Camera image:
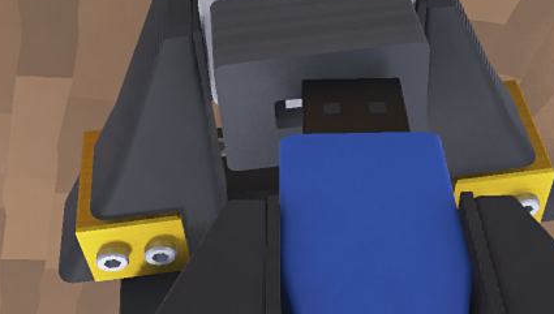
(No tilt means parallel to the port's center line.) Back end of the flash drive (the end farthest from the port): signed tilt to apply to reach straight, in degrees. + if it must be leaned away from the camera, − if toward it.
5°

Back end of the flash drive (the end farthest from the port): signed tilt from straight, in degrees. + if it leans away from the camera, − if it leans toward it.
-5°

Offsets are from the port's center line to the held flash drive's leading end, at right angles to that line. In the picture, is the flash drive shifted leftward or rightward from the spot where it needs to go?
It's shifted rightward.

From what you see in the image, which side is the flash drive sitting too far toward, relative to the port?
The right

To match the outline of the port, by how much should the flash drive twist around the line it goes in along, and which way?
Anticlockwise, 3°.

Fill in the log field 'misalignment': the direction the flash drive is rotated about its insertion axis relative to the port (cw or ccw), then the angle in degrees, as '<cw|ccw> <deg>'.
cw 3

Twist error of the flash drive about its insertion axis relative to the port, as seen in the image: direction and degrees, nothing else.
clockwise 3°

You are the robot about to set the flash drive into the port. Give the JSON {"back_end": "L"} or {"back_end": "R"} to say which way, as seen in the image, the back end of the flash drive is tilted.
{"back_end": "L"}

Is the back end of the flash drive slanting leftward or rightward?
It slants leftward.

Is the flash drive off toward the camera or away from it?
toward

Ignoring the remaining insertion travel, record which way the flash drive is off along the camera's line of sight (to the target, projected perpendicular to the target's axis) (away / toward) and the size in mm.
Toward, 2.9 mm
